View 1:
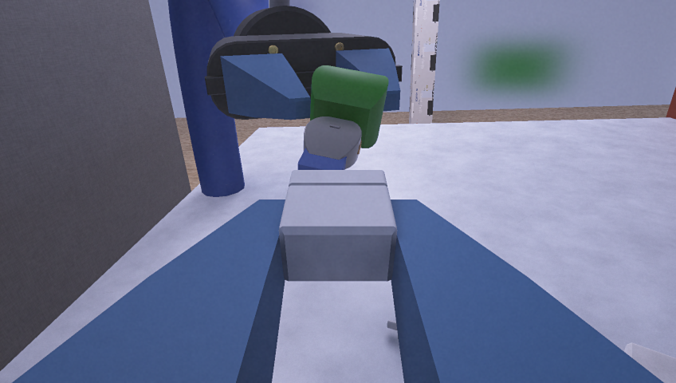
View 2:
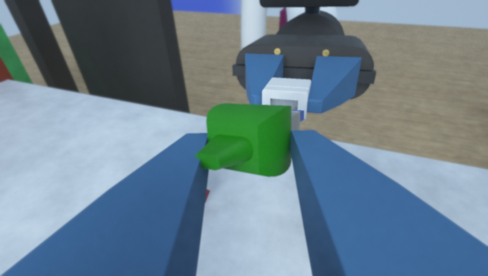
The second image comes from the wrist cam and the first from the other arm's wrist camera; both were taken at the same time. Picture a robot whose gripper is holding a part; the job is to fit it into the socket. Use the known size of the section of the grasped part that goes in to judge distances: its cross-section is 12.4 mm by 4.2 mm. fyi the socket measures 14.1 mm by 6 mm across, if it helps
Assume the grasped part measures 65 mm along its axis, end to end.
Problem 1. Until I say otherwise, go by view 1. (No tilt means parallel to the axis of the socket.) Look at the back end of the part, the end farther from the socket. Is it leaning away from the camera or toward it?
Toward it
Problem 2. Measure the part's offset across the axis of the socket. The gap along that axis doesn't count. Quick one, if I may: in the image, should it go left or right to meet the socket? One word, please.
right
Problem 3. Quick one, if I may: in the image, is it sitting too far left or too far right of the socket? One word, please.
left
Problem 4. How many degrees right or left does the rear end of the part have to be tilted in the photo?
12° left.
